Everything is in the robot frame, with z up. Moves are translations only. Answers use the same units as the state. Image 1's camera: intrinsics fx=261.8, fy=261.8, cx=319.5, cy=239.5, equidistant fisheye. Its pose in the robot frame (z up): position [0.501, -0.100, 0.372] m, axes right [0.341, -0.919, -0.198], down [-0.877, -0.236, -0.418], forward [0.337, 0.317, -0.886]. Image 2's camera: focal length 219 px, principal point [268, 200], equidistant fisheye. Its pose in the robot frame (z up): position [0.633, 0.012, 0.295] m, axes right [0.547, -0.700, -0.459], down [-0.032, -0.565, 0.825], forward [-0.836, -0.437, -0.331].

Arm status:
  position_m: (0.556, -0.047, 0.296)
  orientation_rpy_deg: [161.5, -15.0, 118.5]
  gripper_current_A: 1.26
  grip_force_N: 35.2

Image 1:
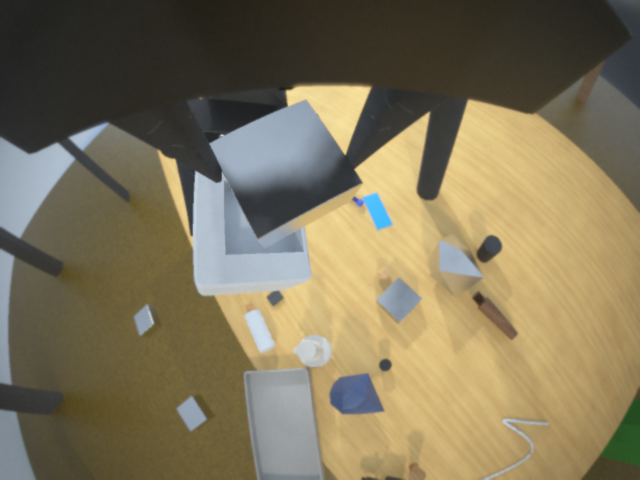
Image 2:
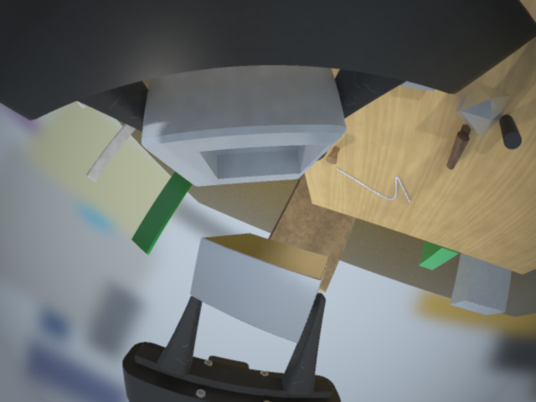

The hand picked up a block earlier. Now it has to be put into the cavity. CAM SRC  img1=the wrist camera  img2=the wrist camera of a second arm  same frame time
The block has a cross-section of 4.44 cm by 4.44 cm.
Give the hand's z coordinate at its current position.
0.296
